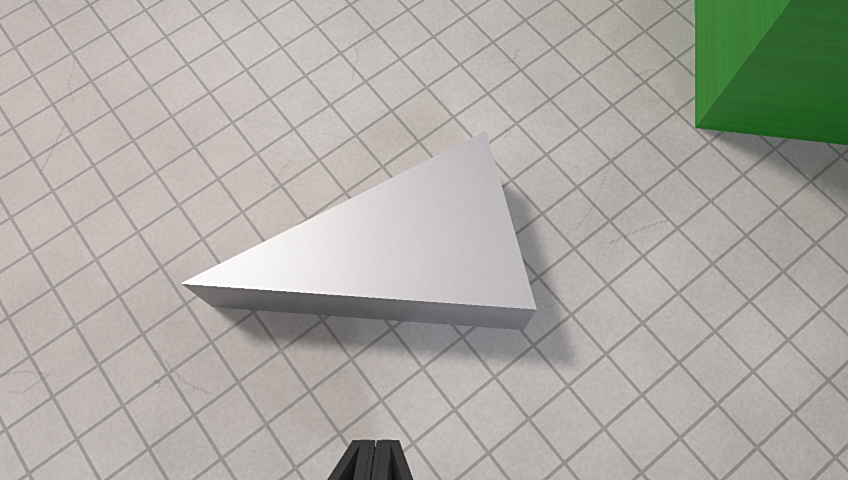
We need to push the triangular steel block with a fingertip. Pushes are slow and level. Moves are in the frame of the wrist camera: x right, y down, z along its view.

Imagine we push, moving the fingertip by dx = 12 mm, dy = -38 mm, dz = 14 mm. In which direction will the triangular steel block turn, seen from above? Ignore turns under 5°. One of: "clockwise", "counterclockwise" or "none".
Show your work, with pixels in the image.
The push goes from (377, 473) to (446, 253).
In the image, it goes mostly up.
The center of mass is at (404, 252). Projected to the push's height, it's at (403, 245).
The push's line passes right of the center of mass.
Pushing up, right of the center of mass, turns it counterclockwise.
Answer: counterclockwise

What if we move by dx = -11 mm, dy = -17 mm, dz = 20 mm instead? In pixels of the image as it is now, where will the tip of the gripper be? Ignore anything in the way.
(328, 354)

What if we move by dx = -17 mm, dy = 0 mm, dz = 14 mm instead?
(296, 446)
